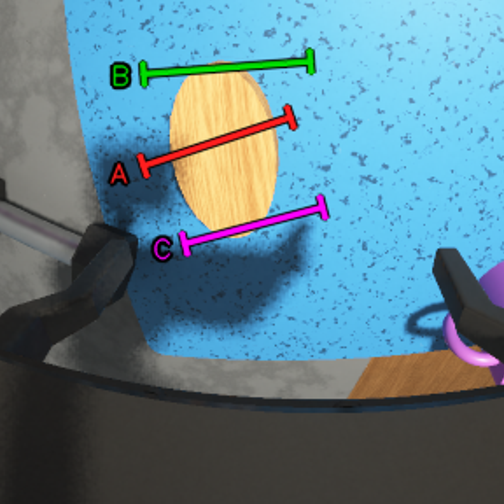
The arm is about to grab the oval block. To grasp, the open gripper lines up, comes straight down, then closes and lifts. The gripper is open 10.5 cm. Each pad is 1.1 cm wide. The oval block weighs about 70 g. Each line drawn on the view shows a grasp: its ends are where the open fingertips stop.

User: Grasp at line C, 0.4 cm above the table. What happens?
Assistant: It slips out as the fingers close.
